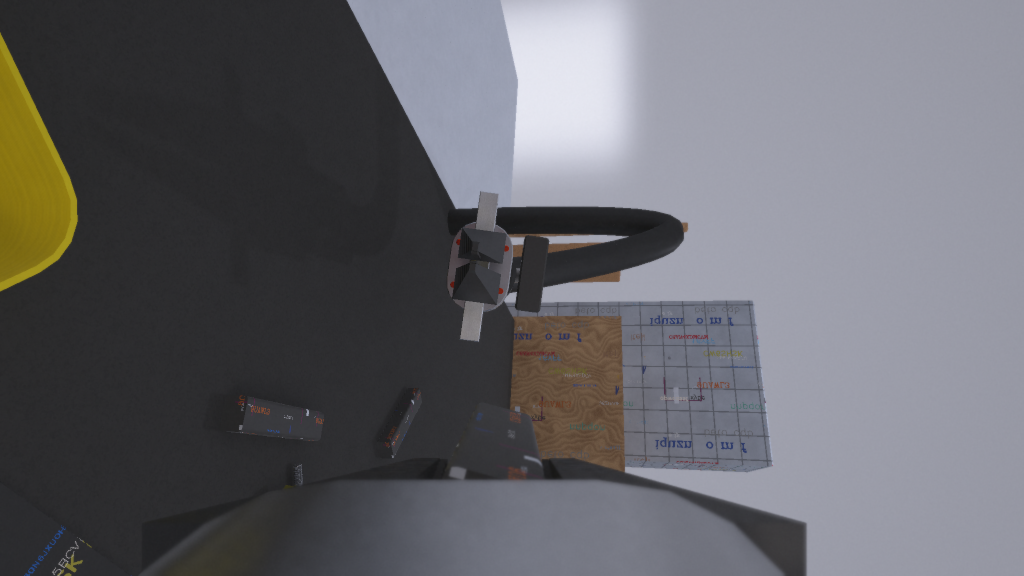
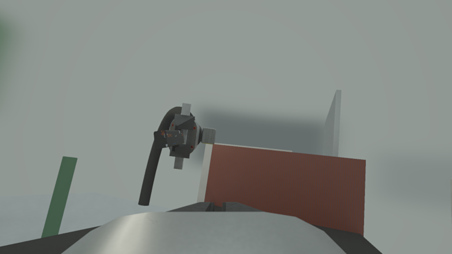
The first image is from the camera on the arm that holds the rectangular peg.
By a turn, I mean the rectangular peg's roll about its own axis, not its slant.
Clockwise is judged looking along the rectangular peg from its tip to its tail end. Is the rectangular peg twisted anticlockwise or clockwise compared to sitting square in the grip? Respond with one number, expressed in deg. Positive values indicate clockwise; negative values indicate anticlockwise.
-15

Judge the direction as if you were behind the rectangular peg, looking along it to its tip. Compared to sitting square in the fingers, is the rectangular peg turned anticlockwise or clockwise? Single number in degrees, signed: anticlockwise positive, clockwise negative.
-15

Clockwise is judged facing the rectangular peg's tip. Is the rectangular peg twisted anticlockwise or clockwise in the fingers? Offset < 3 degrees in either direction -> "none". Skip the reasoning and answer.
Anticlockwise
